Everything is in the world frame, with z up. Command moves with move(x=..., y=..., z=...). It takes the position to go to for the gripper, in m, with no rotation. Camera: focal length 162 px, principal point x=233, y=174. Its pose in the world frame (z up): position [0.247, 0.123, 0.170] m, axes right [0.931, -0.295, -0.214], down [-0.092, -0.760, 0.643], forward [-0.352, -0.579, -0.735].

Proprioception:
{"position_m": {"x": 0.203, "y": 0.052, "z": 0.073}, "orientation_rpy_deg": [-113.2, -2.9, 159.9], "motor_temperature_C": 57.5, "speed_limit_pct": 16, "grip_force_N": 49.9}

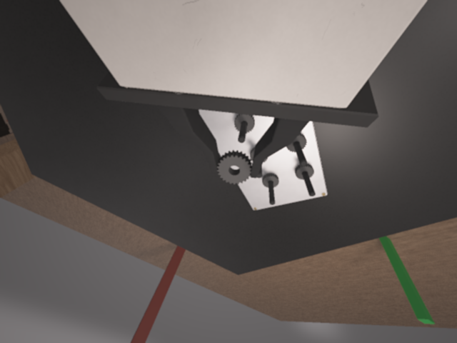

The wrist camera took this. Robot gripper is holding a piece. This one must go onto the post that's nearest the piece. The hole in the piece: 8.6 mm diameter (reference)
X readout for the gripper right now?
0.203

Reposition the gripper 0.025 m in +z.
move(x=0.203, y=0.052, z=0.098)
